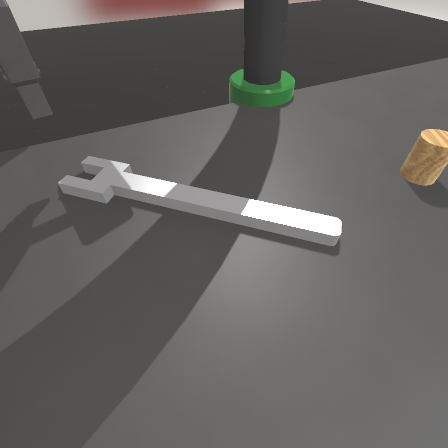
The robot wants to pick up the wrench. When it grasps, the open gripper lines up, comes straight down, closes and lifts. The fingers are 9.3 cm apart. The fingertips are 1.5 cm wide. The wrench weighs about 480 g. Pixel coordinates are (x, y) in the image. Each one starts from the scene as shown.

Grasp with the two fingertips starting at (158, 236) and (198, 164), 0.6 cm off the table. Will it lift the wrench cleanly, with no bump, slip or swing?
Yes

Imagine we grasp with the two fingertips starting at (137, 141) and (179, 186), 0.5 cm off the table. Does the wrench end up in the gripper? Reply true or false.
false

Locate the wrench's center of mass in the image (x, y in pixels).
(181, 197)

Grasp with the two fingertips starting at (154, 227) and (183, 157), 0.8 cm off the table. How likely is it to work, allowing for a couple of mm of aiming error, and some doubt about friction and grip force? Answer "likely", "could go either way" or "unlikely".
could go either way

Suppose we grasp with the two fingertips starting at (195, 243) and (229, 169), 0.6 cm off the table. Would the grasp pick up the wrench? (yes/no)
yes

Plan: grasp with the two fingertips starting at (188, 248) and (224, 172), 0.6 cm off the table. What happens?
It's held firmly, and lifts cleanly.
